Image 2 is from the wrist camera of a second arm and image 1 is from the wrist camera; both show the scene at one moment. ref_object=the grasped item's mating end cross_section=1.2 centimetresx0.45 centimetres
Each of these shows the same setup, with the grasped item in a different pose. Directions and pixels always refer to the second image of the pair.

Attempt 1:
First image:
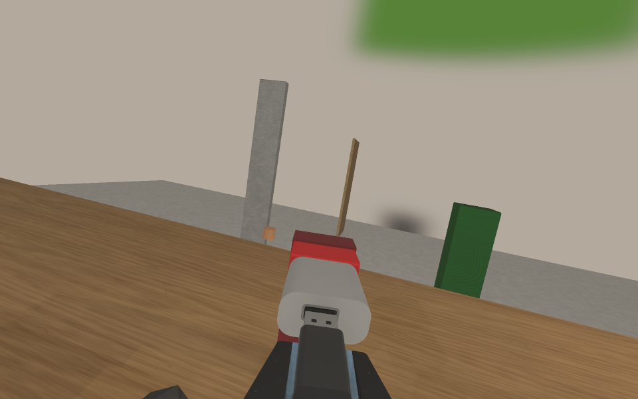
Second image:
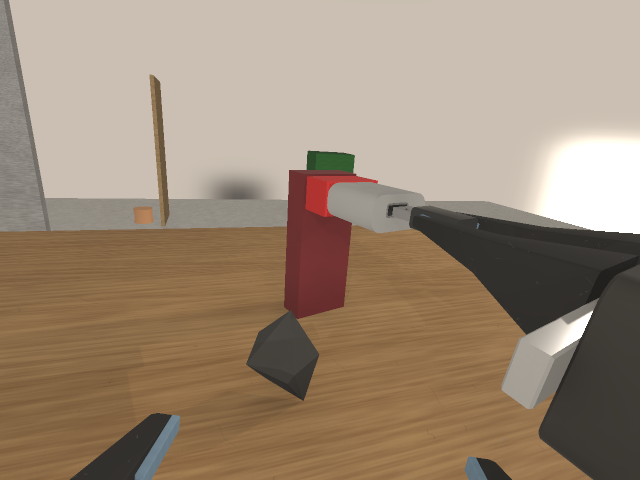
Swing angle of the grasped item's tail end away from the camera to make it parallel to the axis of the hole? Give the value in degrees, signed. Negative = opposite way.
0.0
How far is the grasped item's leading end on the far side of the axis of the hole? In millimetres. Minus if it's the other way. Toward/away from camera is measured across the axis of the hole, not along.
0
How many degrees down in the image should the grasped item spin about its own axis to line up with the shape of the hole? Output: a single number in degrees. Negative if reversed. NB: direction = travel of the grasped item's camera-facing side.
0.0
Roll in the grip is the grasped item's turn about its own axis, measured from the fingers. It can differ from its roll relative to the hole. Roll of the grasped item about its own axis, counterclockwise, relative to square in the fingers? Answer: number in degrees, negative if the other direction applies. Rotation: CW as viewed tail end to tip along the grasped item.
0.0
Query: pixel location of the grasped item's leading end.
[401, 210]
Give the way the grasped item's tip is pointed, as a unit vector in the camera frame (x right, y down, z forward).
[-0.55, -0.29, 0.78]

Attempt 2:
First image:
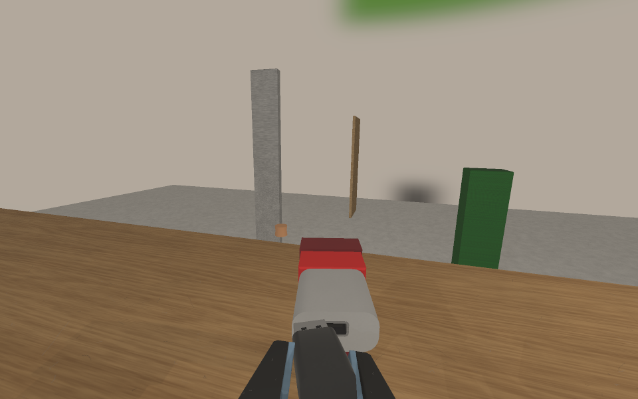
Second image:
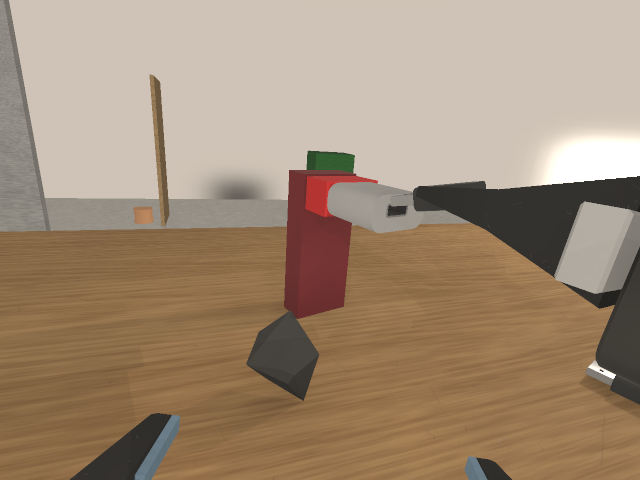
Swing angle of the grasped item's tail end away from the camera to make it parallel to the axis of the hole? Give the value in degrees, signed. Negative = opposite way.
-6.5
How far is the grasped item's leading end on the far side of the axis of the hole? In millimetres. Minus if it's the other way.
-10
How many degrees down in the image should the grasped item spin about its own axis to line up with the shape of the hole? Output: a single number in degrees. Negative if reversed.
-2.8
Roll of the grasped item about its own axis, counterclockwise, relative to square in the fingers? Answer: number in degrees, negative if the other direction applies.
12.1
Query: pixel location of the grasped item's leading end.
[398, 200]
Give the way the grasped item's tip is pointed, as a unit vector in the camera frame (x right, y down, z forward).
[-0.69, -0.04, 0.72]

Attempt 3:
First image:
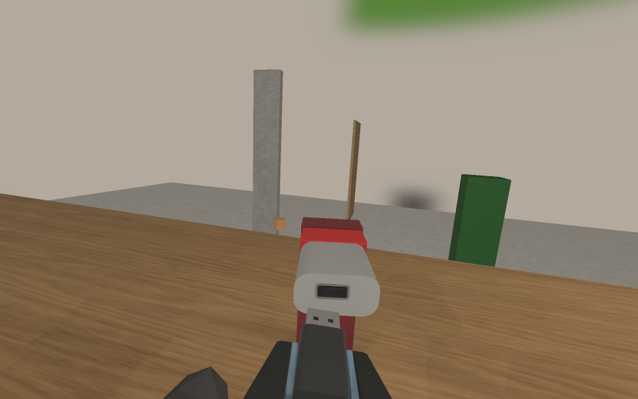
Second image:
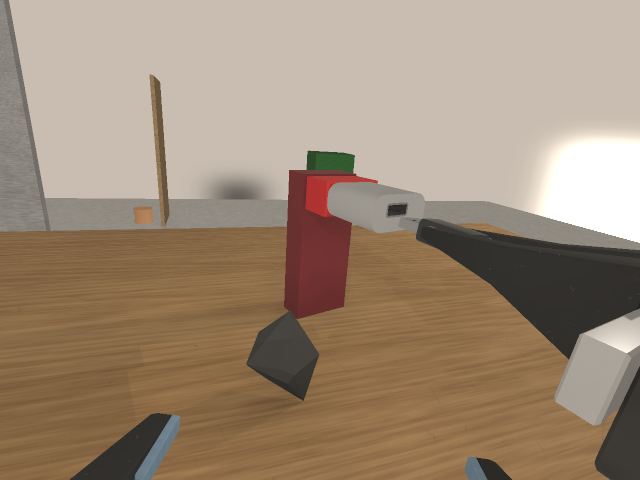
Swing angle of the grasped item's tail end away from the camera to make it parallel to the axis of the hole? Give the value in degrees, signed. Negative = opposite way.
1.3
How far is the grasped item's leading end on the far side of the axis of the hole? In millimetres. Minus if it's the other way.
-3
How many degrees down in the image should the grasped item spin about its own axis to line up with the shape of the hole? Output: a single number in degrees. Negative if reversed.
6.1
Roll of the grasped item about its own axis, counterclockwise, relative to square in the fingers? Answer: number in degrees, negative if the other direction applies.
0.0
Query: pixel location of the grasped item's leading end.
[408, 222]
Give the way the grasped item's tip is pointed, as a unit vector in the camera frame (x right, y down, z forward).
[-0.53, -0.31, 0.79]

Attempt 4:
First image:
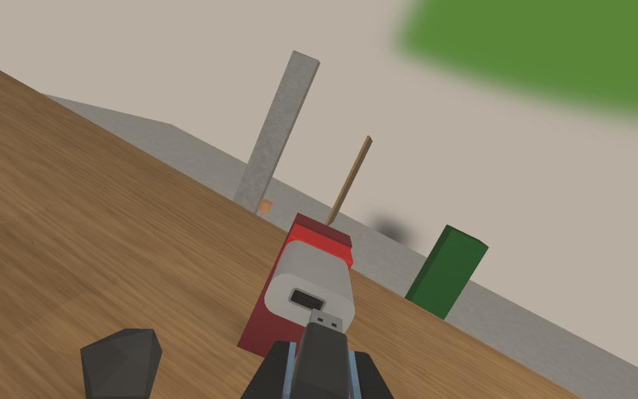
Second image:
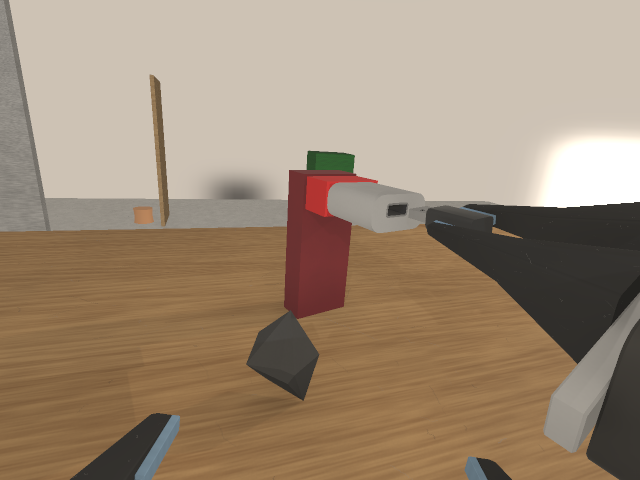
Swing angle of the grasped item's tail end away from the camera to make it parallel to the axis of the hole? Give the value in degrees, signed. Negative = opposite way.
4.1
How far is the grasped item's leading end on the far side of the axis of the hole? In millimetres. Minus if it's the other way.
8
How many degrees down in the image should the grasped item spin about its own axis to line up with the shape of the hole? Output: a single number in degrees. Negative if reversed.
-4.7
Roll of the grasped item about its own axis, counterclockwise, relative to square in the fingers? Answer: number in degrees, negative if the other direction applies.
-10.9
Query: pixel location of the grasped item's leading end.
[417, 211]
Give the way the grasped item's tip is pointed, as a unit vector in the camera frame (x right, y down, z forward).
[-0.50, -0.27, 0.82]
